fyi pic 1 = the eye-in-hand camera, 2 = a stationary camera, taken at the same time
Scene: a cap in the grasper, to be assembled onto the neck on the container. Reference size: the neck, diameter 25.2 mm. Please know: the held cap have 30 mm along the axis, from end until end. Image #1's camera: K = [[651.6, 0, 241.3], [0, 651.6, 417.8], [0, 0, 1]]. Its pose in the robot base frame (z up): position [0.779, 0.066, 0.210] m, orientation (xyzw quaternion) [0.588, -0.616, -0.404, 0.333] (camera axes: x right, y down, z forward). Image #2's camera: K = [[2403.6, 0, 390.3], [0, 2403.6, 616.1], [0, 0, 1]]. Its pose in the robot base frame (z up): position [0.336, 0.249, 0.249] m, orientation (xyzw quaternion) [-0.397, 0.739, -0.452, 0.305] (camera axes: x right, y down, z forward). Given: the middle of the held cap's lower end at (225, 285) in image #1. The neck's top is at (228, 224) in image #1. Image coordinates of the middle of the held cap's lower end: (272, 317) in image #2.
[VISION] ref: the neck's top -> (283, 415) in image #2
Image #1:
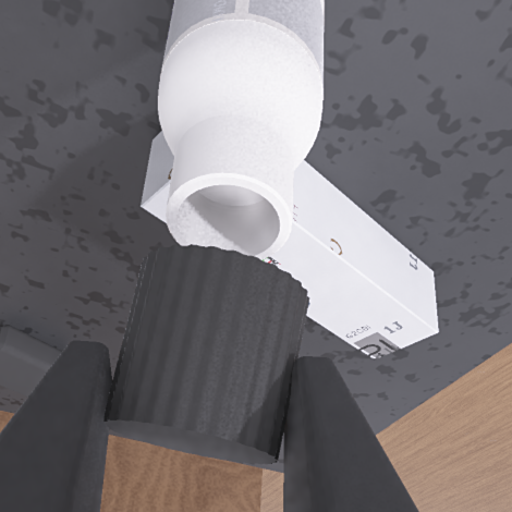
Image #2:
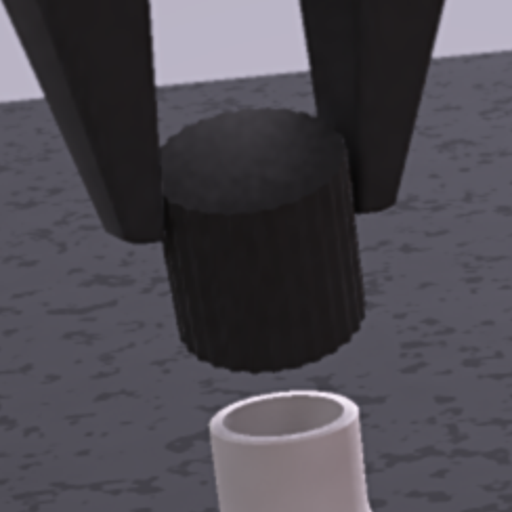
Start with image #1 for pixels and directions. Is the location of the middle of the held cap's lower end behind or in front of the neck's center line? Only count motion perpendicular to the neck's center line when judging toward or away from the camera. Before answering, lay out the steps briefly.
Image #1: leading end at (225, 285), neck at (228, 224)
Image #2: leading end at (272, 317), neck at (283, 415)
Let g be the gap along the axis, d the offset away from image #1's camera, and s the offset to the right in image #1
s ≈ 0.6 mm
In image #1 it looks 10.8 mm out along the axis: 0.73 g + 0.68 d = 10.8
In image #2 it looks 16.3 mm out along the axis: 0.95 g - 0.31 d + 0.09 s = 16.3
Solving: g = 16.5 mm, d = -1.8 mm
Final answer: in front

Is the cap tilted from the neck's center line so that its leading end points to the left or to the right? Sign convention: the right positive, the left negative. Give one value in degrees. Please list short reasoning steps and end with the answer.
Leading end at (225, 285)
30 mm back along its center line: (190, 442)
If it were straight, that would be at (211, 431)
The difference has a component of 20.3 px to the left
At about 5.87 px/mm, that's 20.3 / 5.87 = 3.5 mm
Its back end leans asin(3.5 / 30) = 7° that way, so its leading end points to the right
Final answer: 7

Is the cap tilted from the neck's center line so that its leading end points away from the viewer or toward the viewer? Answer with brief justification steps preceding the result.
If it were straight, the cap would be seen about 52° from end-on
It's seen about 69° from end-on
Its back end leans 69 - 52 = 17° away from the viewer, so its leading end points toward the viewer
Final answer: toward
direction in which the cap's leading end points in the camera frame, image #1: [0.20, -0.96, 0.18]
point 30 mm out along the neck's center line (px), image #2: (263, 241)
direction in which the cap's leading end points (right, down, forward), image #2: [0.10, 0.74, 0.67]
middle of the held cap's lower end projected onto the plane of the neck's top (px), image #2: (282, 411)
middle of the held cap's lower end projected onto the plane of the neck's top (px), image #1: (232, 218)

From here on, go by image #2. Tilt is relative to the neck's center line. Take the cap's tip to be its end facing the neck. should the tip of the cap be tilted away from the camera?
no

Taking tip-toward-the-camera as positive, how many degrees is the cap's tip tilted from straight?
-18 degrees
